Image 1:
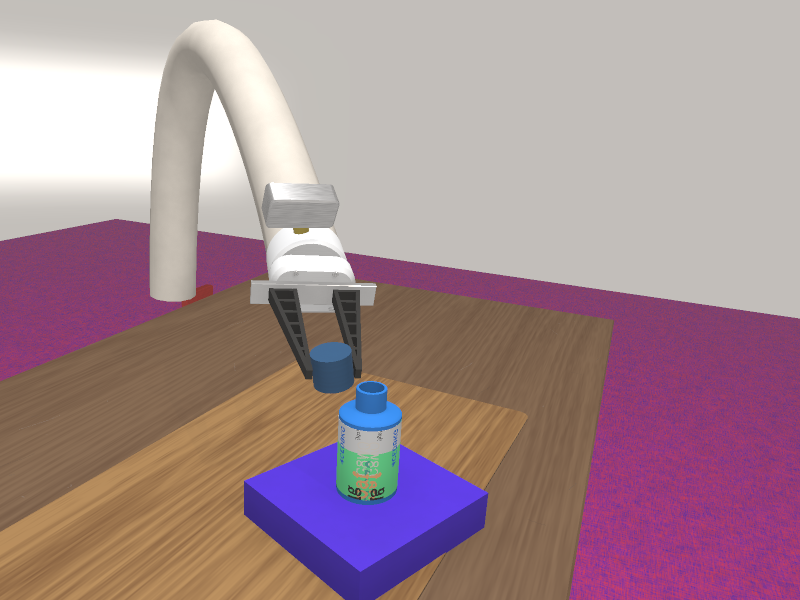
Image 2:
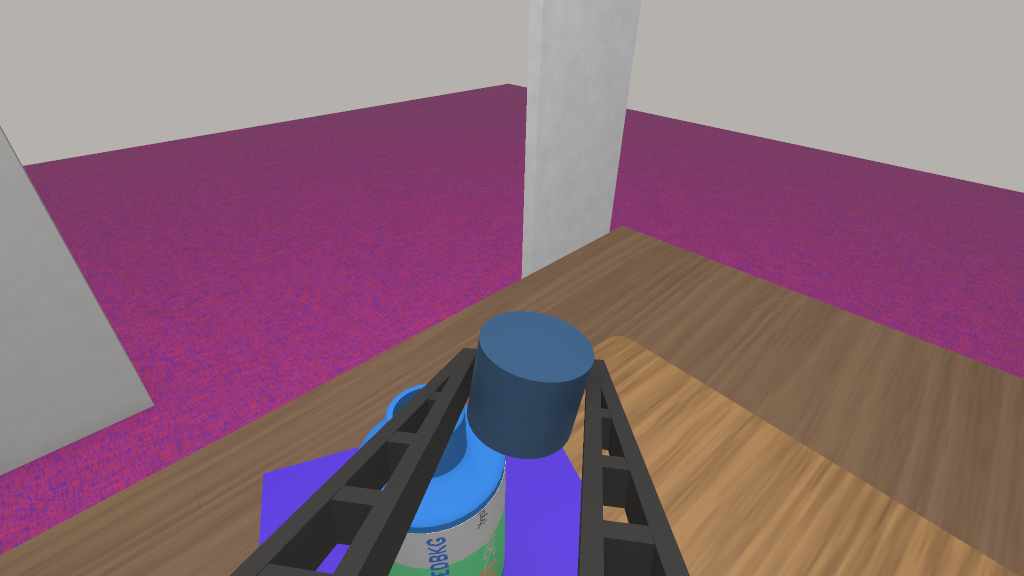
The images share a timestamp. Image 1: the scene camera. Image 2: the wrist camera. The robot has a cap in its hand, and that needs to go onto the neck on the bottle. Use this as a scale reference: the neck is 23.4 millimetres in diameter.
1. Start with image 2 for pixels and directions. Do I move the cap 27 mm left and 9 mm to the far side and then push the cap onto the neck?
Not yet. Tilt the cap's top 9° left and 3° to the near side, pivoting on its bottom. Then make that move, and push it straight on.
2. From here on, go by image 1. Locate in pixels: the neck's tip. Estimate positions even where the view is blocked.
(371,387)
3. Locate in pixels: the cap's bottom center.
(333,382)
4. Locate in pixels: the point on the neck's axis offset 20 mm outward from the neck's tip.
(373,362)
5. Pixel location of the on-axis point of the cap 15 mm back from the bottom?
(332,365)
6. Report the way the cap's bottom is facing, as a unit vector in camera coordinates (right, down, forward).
[0.05, 0.91, 0.41]
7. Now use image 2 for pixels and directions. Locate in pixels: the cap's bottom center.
(519,416)
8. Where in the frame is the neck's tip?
(425,410)
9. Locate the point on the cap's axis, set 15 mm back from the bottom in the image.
(529,376)
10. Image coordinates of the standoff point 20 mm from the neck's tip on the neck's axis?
(419,360)
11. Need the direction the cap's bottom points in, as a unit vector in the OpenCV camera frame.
[-0.17, 0.86, 0.48]
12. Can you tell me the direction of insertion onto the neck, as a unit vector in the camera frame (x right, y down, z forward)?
[-0.02, 0.84, 0.54]
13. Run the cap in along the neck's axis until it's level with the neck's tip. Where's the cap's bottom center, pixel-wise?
(519,428)
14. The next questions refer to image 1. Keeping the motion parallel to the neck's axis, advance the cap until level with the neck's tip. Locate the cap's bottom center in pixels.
(333,388)
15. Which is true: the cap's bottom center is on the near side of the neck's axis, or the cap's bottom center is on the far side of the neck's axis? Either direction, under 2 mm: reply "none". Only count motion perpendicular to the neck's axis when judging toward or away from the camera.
Near side
